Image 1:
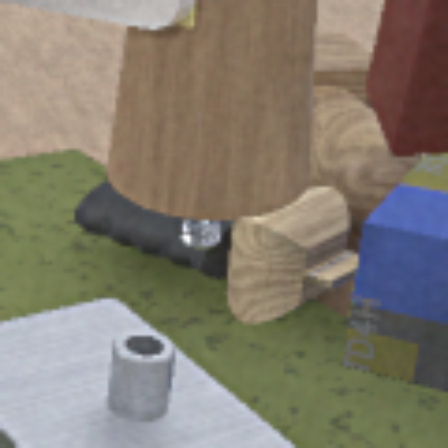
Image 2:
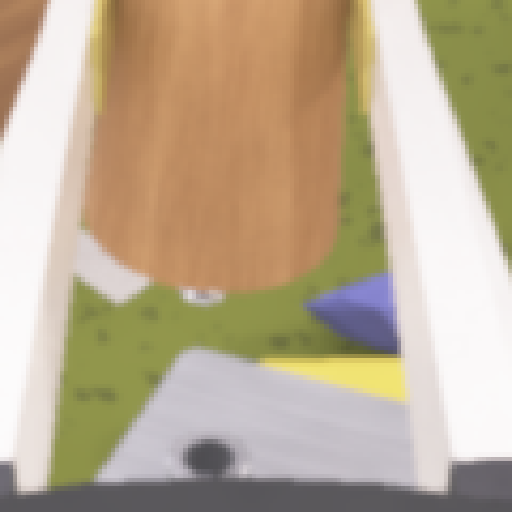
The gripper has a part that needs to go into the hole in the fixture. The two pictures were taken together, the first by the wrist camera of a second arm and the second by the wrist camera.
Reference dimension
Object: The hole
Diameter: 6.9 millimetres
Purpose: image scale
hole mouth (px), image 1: (144, 345)
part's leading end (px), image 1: (200, 239)
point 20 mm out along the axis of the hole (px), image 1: (158, 240)
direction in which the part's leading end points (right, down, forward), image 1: [0.03, 0.82, 0.57]
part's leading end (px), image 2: (202, 290)
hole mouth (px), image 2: (208, 457)
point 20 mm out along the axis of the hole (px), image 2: (207, 343)
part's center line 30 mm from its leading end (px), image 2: (224, 84)
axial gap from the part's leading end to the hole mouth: 22 mm
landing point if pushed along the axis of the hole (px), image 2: (204, 419)
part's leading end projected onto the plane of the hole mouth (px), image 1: (182, 359)
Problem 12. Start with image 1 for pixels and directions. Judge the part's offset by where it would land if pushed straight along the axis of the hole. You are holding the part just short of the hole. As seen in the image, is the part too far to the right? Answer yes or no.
Yes
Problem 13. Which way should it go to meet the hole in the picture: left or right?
Left
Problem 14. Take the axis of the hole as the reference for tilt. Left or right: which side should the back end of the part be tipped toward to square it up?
Right
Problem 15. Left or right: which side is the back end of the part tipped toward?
Left
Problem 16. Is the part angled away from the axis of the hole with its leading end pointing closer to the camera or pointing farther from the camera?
farther
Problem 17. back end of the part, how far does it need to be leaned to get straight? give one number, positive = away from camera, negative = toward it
+4.7°
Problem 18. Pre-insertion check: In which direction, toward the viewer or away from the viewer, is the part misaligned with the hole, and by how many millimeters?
Toward the viewer, 3 mm
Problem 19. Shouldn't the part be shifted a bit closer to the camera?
No
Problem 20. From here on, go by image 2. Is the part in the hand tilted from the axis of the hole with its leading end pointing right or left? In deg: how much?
left, 5.4°
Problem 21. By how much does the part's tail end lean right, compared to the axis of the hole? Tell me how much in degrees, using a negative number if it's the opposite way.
5.4
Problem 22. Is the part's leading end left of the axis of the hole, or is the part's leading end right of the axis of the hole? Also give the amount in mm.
0 mm
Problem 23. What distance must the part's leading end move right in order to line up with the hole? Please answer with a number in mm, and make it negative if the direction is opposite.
0
